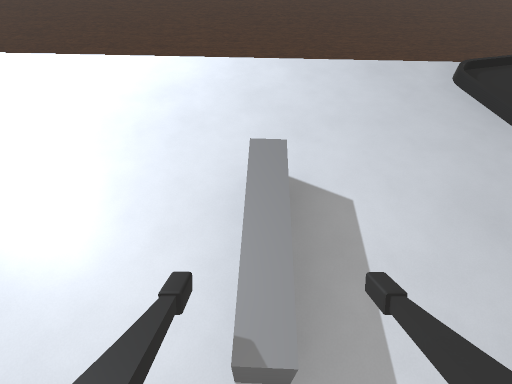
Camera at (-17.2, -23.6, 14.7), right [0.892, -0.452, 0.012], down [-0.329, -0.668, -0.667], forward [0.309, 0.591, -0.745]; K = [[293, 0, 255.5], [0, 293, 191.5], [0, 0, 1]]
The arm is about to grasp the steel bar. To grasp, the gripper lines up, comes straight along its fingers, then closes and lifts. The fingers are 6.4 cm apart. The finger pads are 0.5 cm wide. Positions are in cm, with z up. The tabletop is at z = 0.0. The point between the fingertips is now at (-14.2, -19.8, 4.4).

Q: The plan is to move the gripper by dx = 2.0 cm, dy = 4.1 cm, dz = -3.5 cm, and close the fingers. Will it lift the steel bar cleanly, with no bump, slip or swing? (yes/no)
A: yes

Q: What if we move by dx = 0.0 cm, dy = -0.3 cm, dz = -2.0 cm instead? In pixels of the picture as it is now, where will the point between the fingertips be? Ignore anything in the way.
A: (279, 308)

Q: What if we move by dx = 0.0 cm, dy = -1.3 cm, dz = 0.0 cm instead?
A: (297, 312)
